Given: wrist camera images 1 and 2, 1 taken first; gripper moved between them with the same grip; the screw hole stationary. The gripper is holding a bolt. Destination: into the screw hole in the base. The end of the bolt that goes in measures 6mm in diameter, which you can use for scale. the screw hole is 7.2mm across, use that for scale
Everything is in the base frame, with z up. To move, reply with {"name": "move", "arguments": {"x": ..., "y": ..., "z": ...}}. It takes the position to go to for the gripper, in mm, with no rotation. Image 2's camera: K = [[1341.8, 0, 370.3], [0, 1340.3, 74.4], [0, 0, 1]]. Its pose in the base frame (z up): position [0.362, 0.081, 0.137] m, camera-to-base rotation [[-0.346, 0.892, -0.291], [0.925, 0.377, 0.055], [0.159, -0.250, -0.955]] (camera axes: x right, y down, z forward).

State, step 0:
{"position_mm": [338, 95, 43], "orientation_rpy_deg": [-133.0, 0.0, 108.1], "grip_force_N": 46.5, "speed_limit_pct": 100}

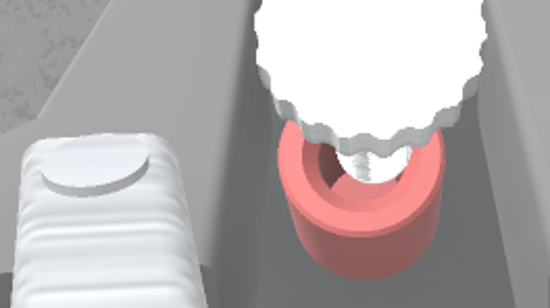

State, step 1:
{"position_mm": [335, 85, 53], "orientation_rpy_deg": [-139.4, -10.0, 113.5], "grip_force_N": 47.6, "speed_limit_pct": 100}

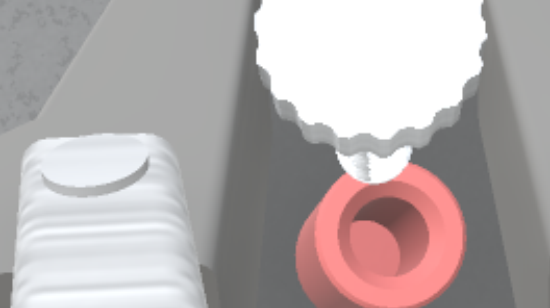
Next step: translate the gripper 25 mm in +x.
{"name": "move", "arguments": {"x": 360, "y": 85, "z": 53}}

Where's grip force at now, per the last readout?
47.6 N
